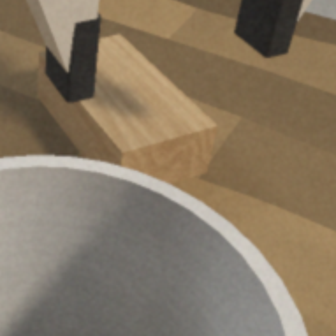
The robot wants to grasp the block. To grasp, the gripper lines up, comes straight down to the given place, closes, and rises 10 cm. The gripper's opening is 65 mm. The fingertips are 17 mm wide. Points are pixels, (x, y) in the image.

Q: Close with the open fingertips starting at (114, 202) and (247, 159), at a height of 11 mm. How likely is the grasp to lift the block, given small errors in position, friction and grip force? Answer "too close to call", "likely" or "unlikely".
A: unlikely
